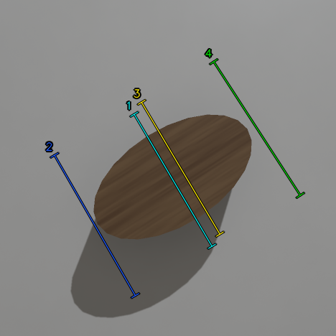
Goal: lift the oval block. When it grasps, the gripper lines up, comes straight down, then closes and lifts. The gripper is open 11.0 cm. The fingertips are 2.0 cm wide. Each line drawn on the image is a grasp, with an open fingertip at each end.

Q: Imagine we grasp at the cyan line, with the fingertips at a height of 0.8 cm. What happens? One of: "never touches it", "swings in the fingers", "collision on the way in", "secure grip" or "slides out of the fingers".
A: secure grip
